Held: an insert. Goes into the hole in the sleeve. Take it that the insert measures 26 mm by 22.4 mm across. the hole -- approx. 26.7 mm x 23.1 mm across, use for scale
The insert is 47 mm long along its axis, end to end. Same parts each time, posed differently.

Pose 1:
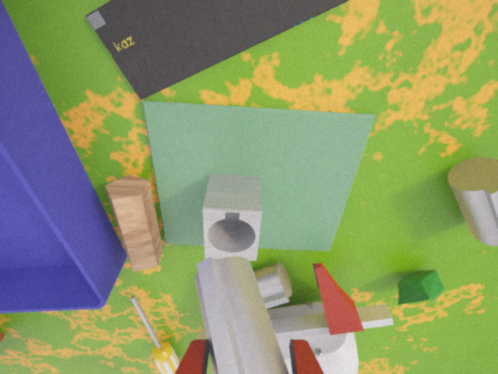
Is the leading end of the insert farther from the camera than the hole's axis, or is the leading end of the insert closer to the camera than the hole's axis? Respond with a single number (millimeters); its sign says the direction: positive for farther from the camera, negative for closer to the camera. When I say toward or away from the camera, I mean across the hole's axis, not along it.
-5.0
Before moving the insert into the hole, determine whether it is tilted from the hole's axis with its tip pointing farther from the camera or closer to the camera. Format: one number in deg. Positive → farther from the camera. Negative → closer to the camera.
-9
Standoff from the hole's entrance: 24.9 mm

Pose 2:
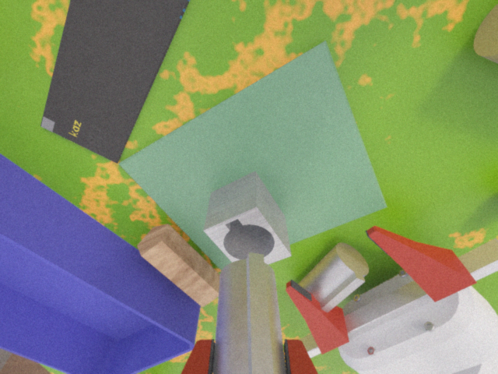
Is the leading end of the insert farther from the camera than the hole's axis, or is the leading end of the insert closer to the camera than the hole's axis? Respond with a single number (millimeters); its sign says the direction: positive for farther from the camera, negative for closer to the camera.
2.4
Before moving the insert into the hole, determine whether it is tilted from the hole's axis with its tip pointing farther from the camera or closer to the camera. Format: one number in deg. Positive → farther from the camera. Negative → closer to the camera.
-2
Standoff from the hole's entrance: 16.1 mm

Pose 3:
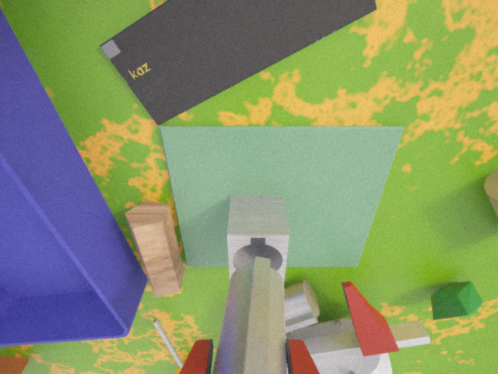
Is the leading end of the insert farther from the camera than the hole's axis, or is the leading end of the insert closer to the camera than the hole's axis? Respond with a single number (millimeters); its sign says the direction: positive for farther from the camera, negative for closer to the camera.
-1.9
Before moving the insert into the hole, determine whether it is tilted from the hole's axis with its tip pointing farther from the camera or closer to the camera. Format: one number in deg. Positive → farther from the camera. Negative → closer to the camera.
7
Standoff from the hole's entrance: 13.6 mm

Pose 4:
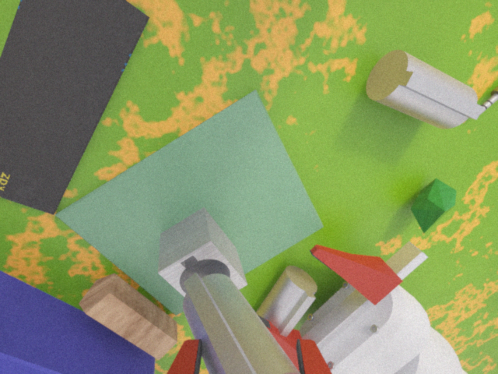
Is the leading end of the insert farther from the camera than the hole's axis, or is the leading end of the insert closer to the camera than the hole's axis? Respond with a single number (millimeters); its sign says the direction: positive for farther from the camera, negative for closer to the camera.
-2.9
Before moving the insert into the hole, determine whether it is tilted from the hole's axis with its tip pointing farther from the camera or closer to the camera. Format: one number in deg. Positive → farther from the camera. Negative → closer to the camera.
7
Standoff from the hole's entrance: 13.8 mm

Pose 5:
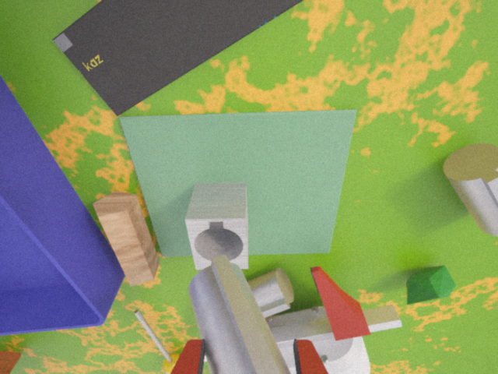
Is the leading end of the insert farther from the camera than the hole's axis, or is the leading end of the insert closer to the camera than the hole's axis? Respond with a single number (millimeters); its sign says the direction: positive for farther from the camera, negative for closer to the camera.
-1.9
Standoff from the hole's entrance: 21.4 mm

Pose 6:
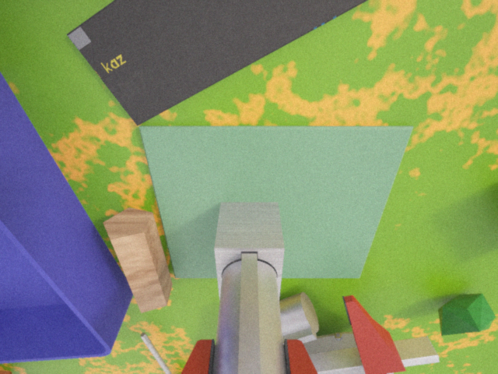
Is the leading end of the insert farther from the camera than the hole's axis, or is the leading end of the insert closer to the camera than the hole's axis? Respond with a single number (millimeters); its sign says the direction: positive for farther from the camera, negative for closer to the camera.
0.0
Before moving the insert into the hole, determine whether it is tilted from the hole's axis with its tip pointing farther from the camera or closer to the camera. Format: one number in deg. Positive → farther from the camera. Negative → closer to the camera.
0
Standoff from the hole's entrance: 0.8 mm

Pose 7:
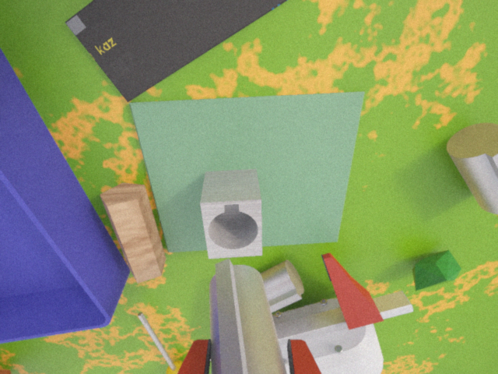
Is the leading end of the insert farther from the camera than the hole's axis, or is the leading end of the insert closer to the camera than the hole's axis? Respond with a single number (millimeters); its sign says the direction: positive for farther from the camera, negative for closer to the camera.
10.0
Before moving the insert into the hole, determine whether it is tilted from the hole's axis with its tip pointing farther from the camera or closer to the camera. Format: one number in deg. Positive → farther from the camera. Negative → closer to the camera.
5
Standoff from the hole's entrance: 22.5 mm
